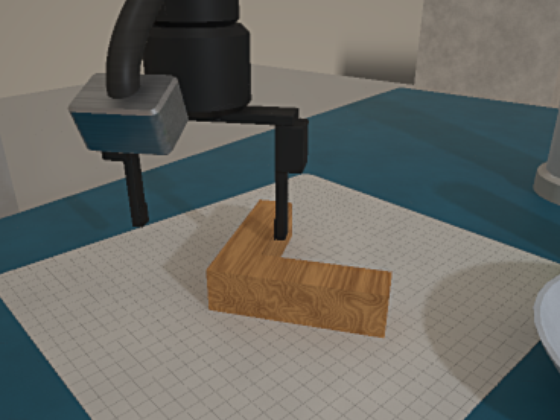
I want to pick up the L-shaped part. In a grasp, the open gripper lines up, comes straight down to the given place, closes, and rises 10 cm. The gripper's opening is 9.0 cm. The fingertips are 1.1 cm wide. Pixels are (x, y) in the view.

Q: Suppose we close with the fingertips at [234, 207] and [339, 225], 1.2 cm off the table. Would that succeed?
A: No.
